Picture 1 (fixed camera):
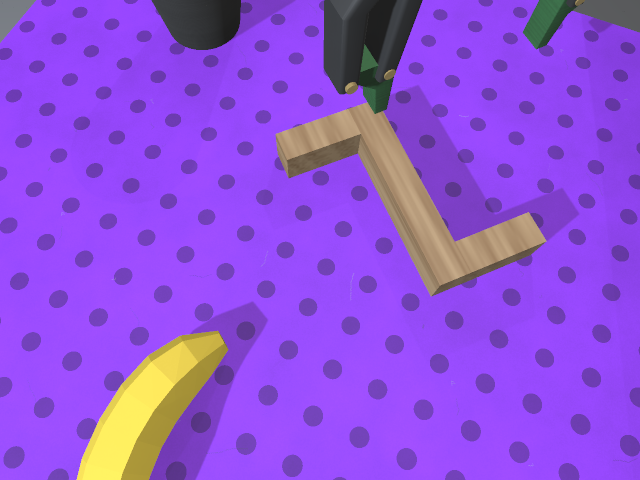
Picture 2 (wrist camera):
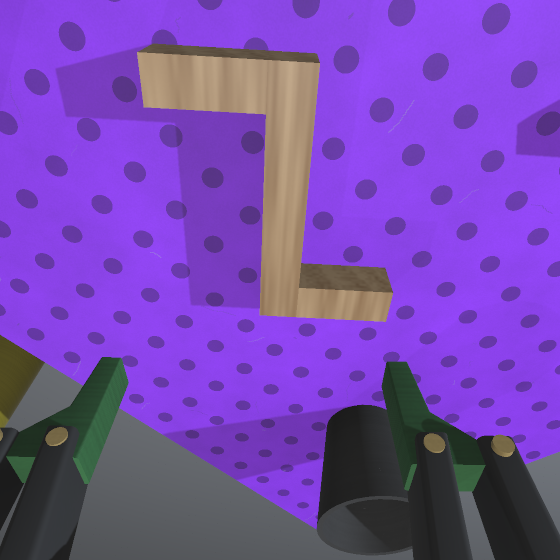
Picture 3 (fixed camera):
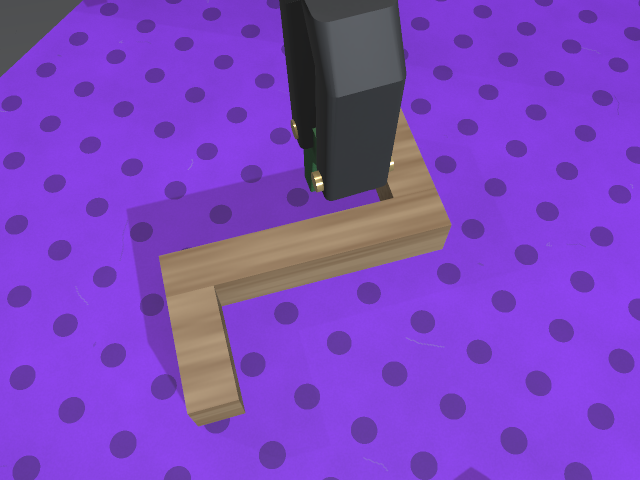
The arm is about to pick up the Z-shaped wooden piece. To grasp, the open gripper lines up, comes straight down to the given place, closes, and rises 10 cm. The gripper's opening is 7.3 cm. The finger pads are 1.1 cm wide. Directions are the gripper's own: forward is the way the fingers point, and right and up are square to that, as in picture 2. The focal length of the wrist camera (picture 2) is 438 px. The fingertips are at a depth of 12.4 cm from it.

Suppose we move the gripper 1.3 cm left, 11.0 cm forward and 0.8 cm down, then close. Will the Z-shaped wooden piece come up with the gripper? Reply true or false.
true

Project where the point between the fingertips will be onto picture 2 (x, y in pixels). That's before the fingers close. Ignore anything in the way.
(244, 216)

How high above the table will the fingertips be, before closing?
0.8 cm

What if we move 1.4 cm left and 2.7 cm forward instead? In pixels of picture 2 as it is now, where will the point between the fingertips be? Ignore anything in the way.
(217, 310)

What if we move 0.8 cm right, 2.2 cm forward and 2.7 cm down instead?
(283, 378)
